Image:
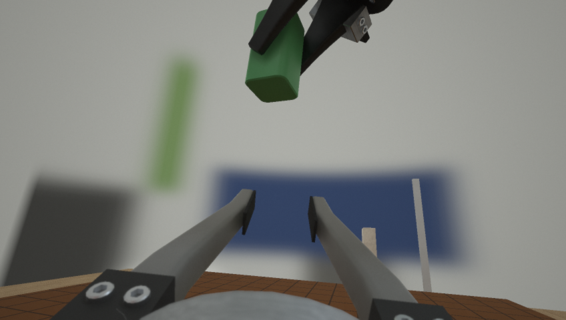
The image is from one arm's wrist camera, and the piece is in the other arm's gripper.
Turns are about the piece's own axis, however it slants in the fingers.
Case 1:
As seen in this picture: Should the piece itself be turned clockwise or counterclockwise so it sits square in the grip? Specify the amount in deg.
9° counterclockwise
